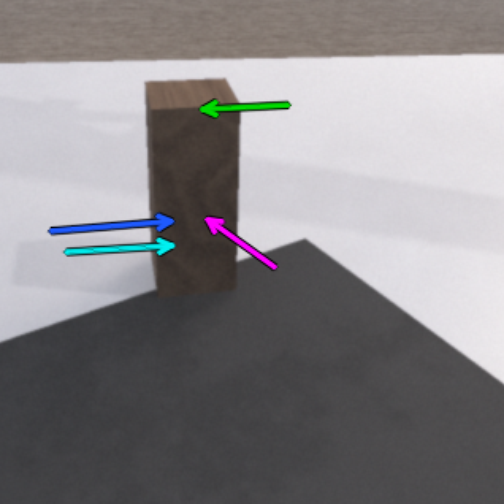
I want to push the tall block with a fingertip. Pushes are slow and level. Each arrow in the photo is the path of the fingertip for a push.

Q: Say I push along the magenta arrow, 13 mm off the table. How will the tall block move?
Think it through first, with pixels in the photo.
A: The push goes from (274, 266) to (208, 219).
In the photo, it goes mostly left.
The center of mass is at (191, 188). Projected to the push's height, it's at (191, 243).
The push's line passes above the center of mass.
Pushing left, above the center of mass, turns it counterclockwise.
Answer: It slides, and turns counterclockwise by about 65° (seen from above).
